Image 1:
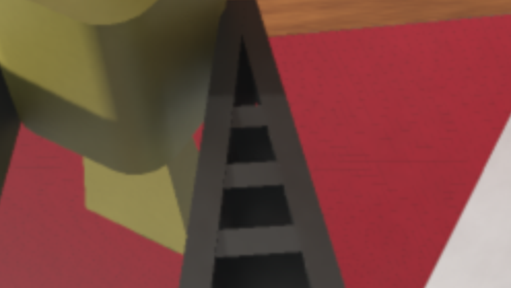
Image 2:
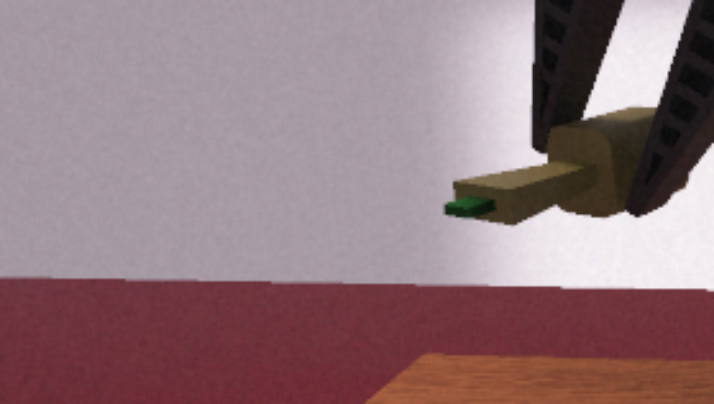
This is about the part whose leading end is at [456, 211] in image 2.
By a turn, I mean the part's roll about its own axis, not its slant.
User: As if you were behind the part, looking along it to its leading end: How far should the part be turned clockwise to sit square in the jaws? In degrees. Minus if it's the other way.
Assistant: -28
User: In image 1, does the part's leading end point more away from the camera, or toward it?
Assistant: away
